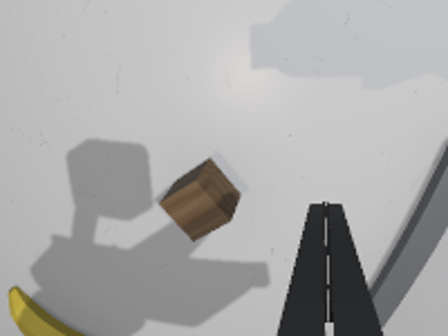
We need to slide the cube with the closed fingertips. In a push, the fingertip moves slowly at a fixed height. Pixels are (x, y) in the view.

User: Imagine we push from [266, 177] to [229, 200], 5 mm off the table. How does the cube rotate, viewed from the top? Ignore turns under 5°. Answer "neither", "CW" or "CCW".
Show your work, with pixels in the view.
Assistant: In the view, it goes mostly left.
The center of mass is at [201, 199]. Projected to the push's height, it's at [205, 192].
The push's line passes below the center of mass.
Pushing left, below the center of mass, turns it clockwise.
Answer: CW
